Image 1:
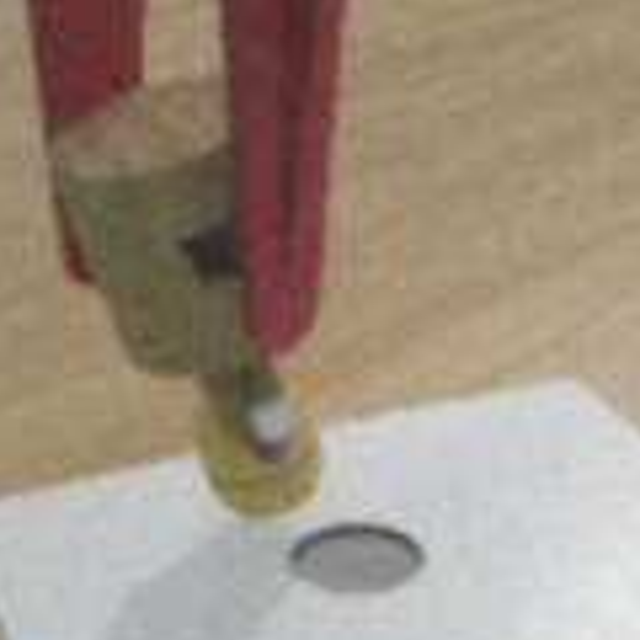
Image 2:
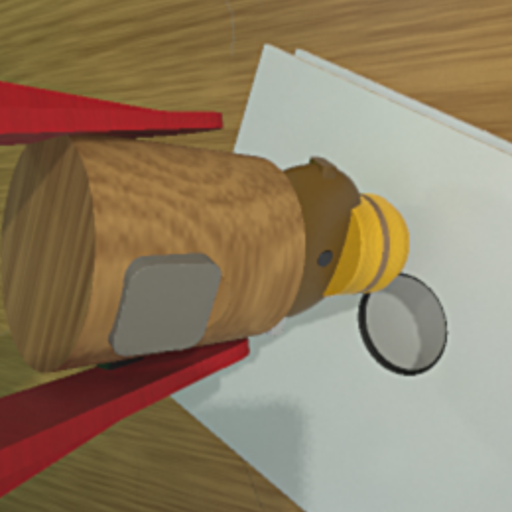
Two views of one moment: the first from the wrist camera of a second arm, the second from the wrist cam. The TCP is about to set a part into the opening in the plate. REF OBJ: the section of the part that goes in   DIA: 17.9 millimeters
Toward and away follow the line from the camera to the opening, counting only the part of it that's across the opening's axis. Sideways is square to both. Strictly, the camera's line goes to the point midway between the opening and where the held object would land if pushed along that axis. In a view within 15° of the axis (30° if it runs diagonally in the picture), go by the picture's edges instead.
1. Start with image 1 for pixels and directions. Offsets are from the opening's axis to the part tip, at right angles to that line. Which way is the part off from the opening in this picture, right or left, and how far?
Left, 12.2 mm
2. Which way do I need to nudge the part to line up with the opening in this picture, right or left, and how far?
Right, 12.2 mm
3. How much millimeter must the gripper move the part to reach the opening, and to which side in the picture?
12.2 mm to the right
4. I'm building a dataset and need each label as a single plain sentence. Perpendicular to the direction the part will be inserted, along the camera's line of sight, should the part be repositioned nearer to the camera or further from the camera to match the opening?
It should be repositioned nearer to the camera.
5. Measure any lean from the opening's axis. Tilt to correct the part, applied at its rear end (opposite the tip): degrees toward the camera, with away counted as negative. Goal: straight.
-4.8°
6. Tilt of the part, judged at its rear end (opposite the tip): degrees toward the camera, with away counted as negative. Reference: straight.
4.8°
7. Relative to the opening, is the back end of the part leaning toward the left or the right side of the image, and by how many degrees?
Toward the left side, 13.0 degrees
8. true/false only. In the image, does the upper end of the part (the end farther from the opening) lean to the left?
true
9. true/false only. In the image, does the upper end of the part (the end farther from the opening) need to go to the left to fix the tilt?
false
